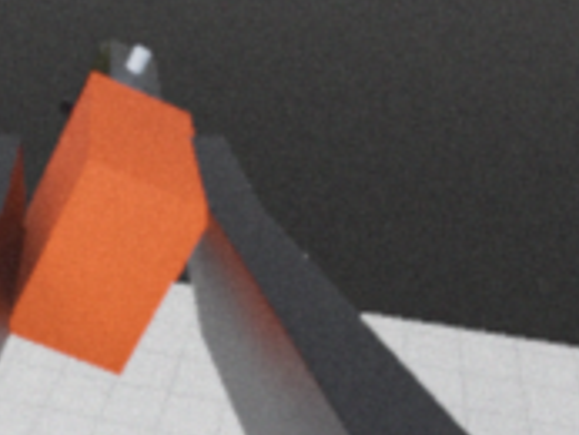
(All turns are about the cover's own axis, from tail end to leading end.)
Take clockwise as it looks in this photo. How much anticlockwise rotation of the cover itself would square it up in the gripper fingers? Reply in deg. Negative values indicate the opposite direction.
+25

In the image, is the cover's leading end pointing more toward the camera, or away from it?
Away

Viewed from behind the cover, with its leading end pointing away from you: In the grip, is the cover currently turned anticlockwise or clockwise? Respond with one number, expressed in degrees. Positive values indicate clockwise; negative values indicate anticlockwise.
+25
